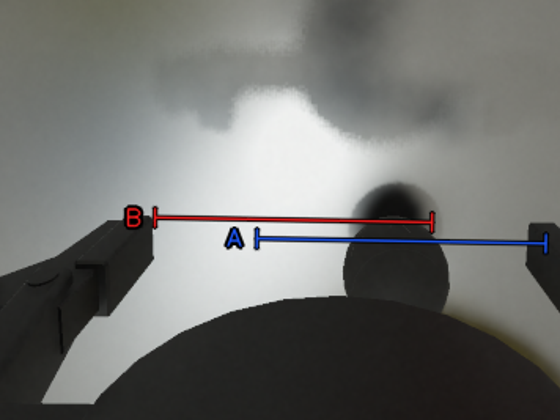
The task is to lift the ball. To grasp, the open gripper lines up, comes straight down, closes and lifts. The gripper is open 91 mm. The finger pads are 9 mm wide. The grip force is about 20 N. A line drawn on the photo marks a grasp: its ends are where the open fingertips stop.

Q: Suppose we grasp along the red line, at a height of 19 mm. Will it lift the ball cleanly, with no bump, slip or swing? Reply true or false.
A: false
